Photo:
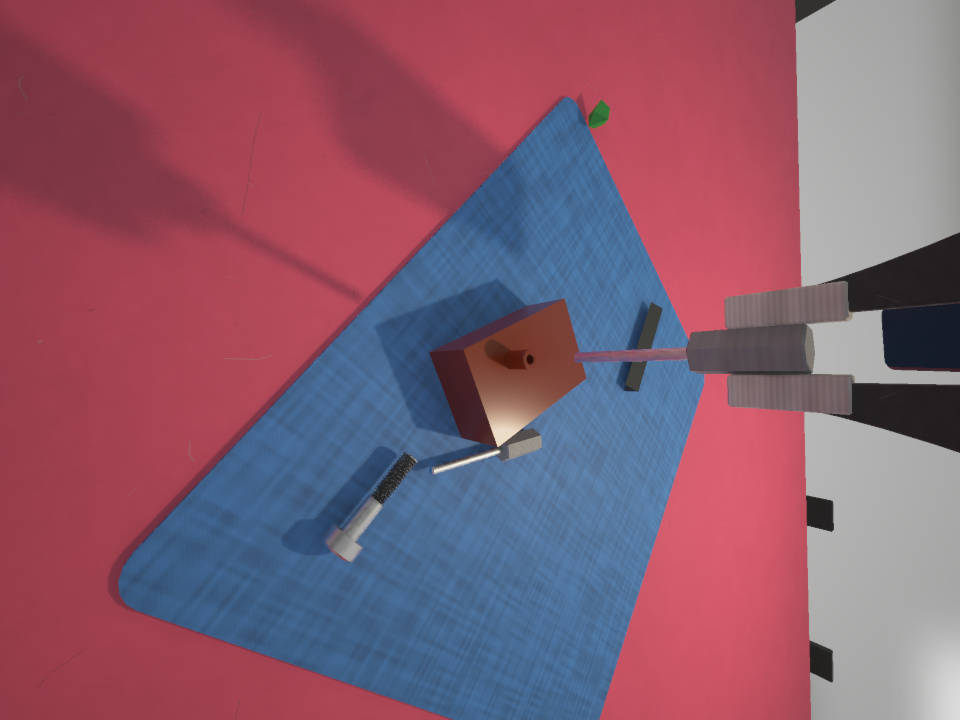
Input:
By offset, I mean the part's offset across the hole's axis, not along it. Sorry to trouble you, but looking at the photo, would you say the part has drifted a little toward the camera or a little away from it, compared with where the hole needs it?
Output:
away
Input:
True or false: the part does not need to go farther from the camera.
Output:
True
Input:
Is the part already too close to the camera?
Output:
No
